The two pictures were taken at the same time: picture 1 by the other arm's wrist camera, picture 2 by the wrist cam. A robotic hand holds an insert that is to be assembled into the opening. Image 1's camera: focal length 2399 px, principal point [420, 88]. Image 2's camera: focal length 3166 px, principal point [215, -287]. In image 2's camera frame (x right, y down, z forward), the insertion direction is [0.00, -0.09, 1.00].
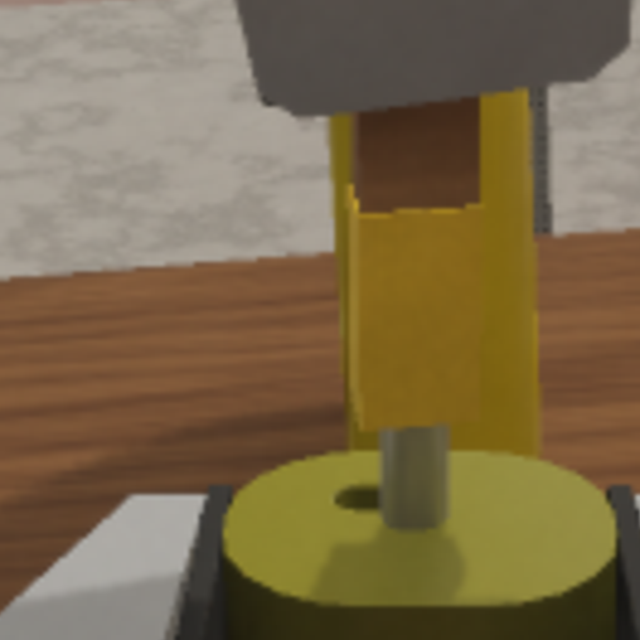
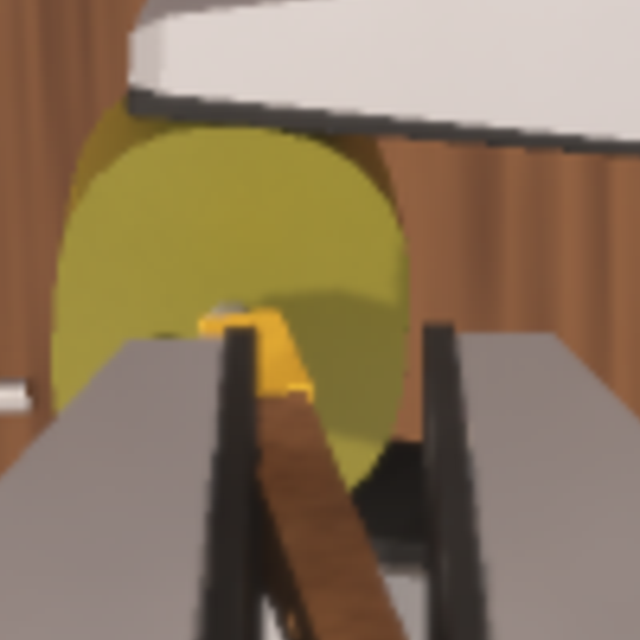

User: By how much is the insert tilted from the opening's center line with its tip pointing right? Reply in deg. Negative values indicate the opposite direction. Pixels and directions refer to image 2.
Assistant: -6
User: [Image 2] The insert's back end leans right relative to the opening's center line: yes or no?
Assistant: yes
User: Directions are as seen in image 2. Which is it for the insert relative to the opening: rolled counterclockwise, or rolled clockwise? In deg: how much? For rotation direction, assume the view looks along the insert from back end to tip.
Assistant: counterclockwise, 9 deg
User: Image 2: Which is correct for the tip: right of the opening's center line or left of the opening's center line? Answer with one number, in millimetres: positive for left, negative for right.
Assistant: -3
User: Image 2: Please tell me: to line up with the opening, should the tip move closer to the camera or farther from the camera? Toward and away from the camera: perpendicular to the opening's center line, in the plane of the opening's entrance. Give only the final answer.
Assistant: farther
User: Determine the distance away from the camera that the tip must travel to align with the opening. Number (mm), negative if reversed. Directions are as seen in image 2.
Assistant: 2
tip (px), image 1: [414, 518]
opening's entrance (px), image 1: [371, 496]
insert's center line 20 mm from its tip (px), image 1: [414, 181]
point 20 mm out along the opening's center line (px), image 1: [369, 153]
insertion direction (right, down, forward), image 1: [0.00, 0.96, 0.28]
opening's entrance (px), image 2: [166, 375]
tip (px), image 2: [229, 335]
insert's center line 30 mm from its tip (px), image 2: [306, 542]
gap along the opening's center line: 0 mm
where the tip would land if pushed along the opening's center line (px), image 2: [229, 333]
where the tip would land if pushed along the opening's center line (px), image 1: [414, 522]
